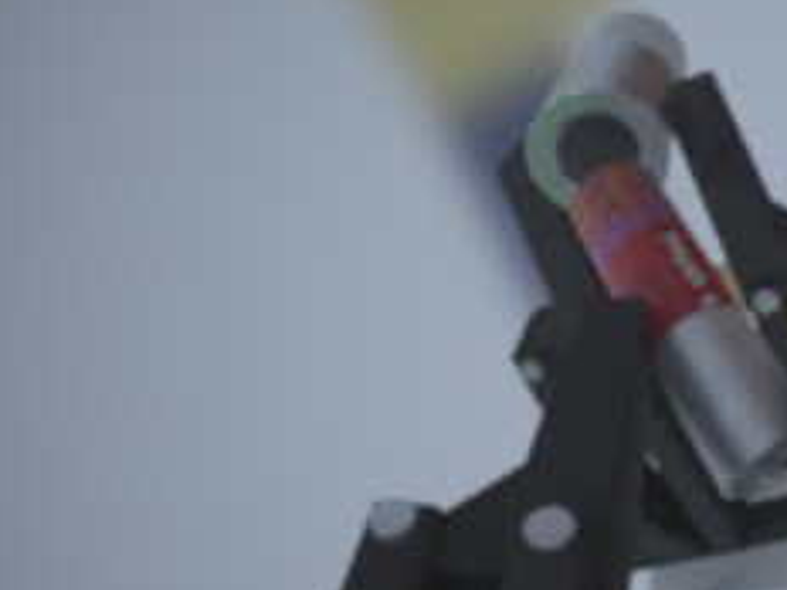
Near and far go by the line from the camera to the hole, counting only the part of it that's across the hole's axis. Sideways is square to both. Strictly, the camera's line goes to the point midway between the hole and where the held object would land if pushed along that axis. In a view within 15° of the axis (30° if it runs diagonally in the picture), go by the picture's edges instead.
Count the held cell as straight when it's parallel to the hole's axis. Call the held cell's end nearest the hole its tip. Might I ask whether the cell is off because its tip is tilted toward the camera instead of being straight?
Yes
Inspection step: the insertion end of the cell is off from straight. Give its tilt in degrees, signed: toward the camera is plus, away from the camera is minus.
8°
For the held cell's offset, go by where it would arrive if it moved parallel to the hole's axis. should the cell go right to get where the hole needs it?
no
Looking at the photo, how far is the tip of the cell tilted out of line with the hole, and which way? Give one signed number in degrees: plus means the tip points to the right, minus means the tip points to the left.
-34°
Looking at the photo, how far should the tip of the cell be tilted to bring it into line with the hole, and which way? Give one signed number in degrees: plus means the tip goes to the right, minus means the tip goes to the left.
34°
